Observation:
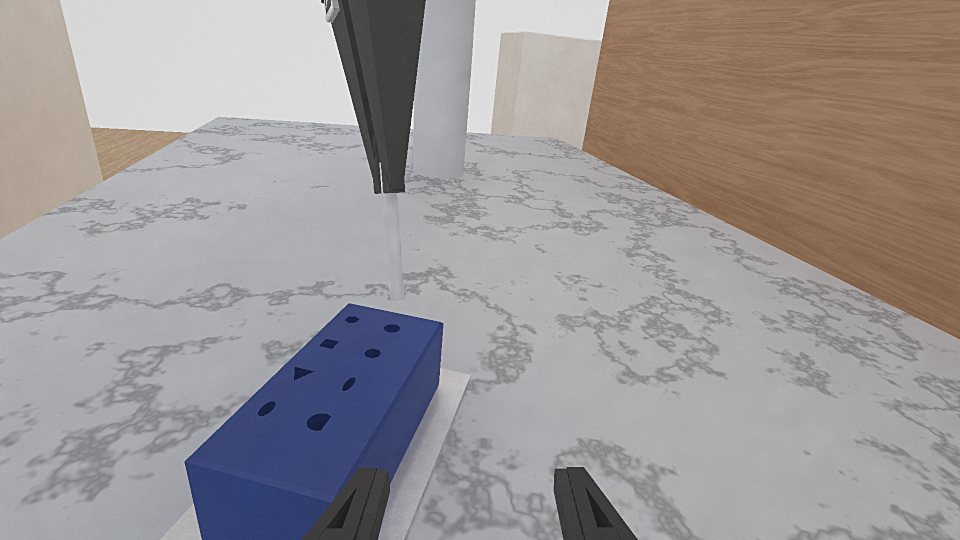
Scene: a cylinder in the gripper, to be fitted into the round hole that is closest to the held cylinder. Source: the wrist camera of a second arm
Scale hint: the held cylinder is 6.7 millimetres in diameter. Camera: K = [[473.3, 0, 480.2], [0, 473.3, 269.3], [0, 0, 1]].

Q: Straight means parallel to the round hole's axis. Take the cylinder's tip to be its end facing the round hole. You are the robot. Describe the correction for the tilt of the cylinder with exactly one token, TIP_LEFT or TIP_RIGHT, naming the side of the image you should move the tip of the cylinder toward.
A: TIP_LEFT
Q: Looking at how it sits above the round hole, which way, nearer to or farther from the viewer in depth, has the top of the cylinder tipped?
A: Away from the viewer
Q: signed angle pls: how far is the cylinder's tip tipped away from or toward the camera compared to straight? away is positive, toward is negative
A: -16.4°
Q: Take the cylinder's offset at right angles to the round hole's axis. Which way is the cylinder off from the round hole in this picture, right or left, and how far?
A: Right, 2.1 mm
